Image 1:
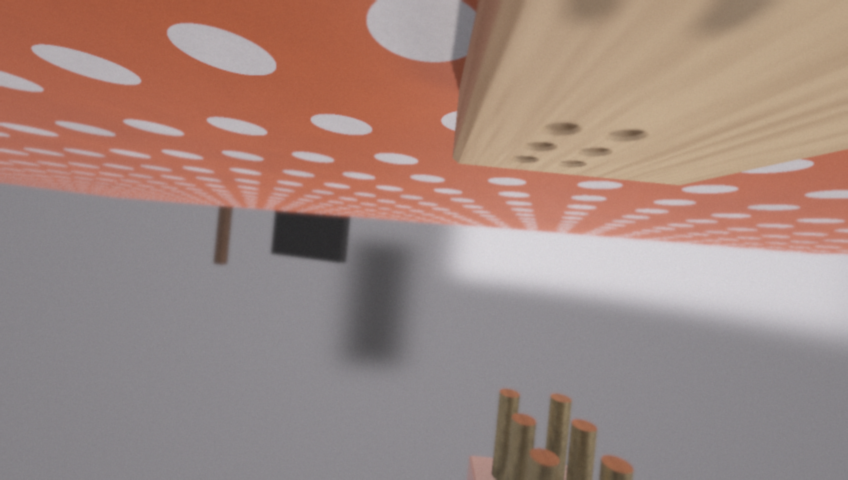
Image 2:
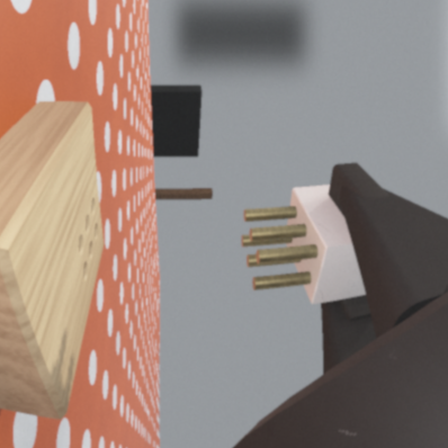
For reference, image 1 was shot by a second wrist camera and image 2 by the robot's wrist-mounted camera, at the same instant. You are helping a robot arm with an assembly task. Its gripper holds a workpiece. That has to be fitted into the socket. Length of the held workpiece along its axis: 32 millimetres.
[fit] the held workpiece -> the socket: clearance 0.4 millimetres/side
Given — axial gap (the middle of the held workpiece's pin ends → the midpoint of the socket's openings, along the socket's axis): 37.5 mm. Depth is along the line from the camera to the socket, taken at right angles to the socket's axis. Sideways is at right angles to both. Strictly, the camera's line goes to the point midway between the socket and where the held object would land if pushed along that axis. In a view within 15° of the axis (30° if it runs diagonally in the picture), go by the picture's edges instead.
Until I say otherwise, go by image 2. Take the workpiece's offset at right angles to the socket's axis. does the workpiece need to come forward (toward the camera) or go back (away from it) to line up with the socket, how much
back, 3.6 mm

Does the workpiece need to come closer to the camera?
No.

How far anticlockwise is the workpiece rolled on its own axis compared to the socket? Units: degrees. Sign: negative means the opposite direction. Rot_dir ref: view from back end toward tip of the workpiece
0

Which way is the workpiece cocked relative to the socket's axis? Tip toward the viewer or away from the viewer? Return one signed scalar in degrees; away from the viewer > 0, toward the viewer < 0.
0
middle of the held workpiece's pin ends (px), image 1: (554, 422)
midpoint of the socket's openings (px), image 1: (567, 149)
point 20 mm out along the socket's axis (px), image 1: (553, 286)
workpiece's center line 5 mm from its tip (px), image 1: (550, 459)
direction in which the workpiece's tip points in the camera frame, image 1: [0.10, -1.00, 0.00]
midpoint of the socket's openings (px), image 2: (89, 237)
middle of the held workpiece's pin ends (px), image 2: (249, 248)
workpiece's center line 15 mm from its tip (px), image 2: (310, 242)
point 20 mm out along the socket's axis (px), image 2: (172, 239)
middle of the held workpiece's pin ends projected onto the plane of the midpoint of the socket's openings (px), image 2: (85, 248)
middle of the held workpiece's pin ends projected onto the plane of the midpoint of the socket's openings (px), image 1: (581, 140)
